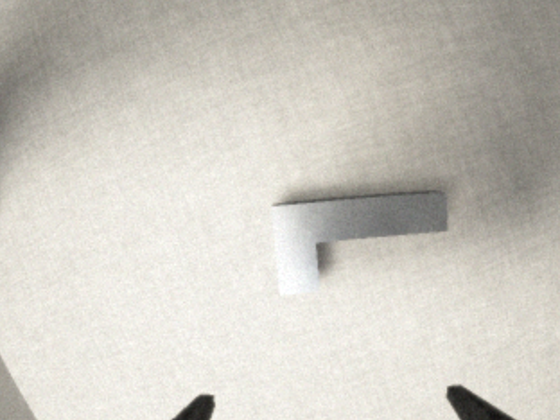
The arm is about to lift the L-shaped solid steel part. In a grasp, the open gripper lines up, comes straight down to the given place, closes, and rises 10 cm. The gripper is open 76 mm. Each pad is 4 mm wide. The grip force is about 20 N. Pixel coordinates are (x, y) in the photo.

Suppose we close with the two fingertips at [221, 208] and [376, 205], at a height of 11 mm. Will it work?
No
